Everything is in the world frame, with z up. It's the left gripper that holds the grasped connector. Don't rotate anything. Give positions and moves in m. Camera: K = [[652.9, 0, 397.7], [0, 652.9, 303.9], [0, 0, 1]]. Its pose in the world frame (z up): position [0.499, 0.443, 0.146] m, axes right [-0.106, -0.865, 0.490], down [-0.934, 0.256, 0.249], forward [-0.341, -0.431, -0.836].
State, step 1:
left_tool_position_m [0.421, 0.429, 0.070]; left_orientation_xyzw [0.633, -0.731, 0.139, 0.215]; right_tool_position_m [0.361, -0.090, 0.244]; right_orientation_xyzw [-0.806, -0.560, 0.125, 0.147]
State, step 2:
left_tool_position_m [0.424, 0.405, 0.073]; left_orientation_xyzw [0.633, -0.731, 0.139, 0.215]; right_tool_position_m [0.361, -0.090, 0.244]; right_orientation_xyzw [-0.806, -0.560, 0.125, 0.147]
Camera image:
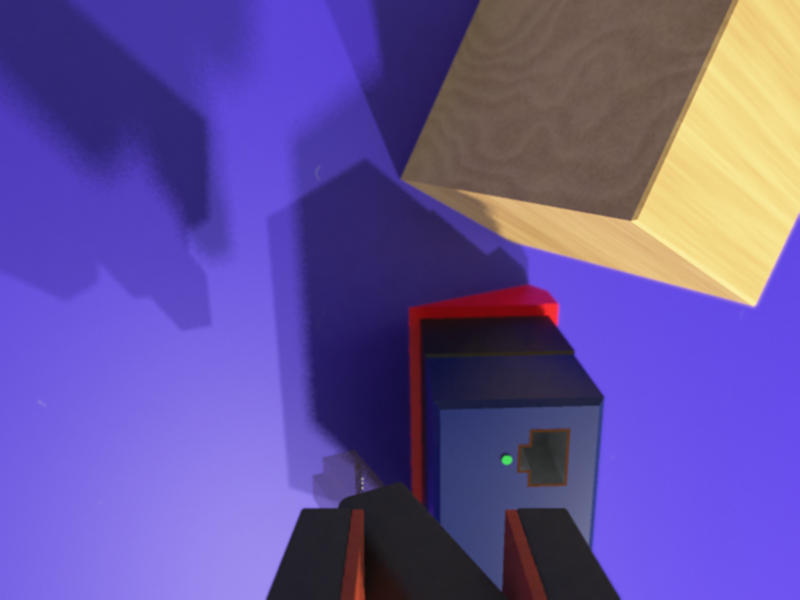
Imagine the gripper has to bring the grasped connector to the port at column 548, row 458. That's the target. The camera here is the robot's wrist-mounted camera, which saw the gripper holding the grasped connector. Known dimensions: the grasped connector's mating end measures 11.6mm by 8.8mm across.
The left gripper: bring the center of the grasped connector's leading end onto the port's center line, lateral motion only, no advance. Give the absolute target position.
[0.422, 0.368, 0.093]
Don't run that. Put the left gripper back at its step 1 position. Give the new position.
[0.421, 0.429, 0.070]
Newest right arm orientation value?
[-0.806, -0.560, 0.125, 0.147]
